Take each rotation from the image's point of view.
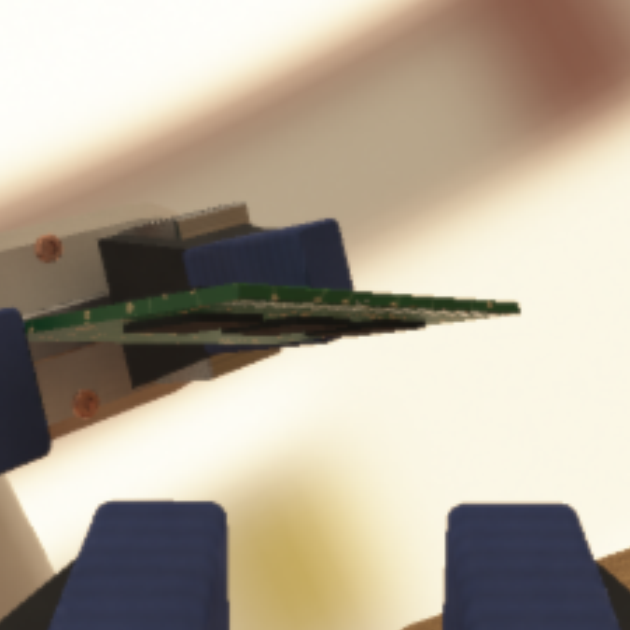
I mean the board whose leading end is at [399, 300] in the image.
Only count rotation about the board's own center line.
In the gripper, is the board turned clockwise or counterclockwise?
clockwise

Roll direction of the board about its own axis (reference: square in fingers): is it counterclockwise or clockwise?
clockwise
